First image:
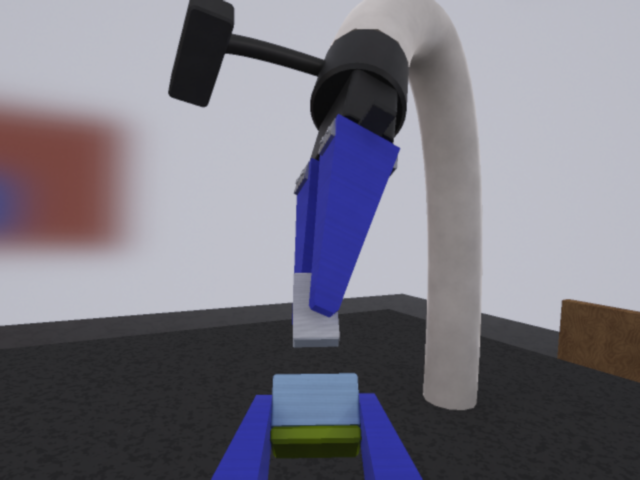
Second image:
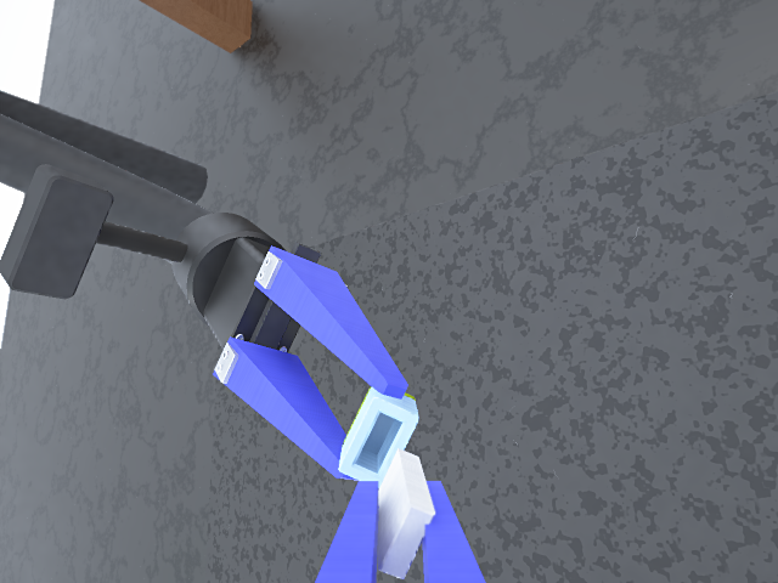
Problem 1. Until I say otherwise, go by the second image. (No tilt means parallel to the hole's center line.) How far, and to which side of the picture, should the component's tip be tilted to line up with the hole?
2° to the right

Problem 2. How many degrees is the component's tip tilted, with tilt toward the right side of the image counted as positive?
-2°

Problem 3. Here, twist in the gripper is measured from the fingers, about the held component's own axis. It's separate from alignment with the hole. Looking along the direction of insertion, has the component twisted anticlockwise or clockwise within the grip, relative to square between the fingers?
clockwise

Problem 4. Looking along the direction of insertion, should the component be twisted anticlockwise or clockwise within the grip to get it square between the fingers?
anticlockwise

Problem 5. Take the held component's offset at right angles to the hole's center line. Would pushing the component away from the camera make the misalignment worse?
Yes

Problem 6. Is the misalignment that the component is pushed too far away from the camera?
Yes

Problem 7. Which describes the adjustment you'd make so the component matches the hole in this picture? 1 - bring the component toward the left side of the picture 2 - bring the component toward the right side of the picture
1

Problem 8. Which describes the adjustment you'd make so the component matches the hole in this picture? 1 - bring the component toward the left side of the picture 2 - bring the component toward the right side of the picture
1

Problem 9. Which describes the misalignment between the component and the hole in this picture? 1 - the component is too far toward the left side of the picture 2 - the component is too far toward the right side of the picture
2
